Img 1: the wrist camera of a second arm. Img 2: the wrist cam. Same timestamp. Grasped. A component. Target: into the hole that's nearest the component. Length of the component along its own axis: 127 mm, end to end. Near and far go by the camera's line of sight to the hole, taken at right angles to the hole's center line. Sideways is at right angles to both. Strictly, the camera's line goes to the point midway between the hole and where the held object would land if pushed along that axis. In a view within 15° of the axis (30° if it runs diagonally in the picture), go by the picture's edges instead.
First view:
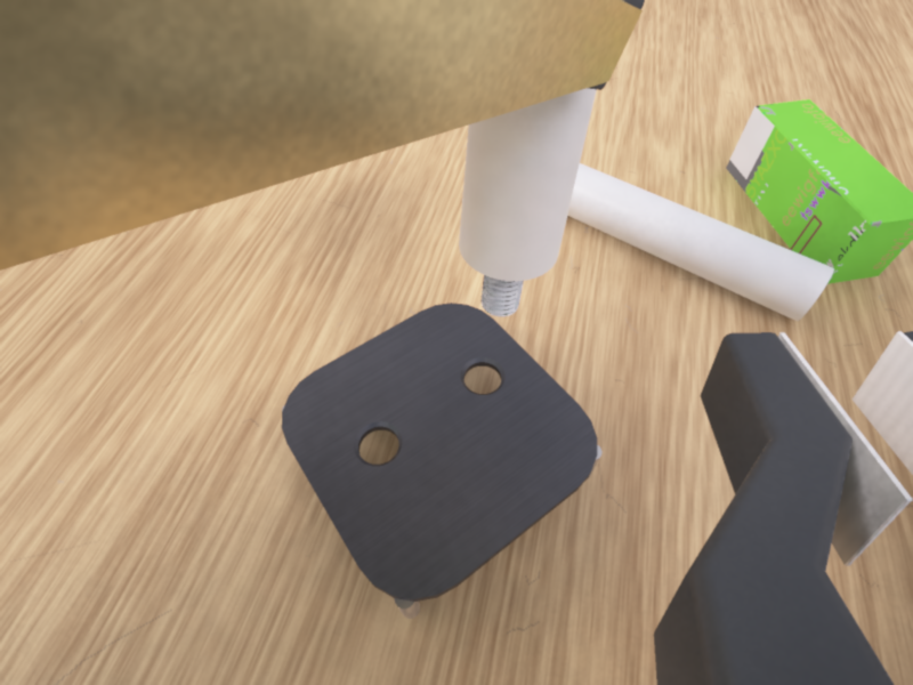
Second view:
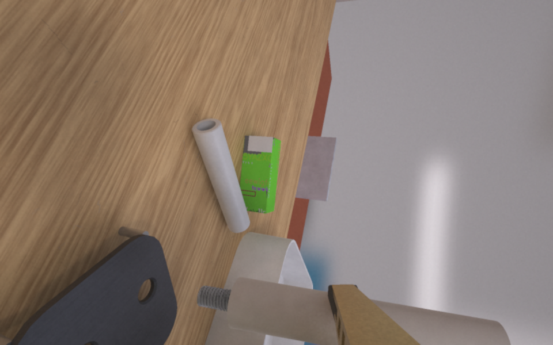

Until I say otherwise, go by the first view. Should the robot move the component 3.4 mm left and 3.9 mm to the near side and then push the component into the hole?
No. Swing the component's tail end 3 degrees left and 4 degrees to the near side, pivoting on its tip. Then make that move, and push it straight in.
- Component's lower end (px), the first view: x=499, y=303
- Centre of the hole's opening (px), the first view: x=482, y=375
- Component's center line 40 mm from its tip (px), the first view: x=521, y=164
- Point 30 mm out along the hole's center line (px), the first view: x=485, y=312
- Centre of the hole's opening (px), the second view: x=147, y=290
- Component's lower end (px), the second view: x=201, y=295
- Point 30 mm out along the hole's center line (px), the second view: x=197, y=305
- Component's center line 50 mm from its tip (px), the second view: x=300, y=313
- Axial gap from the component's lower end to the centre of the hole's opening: 29.2 mm
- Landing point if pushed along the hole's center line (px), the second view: x=154, y=282
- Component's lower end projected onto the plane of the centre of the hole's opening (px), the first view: x=494, y=365
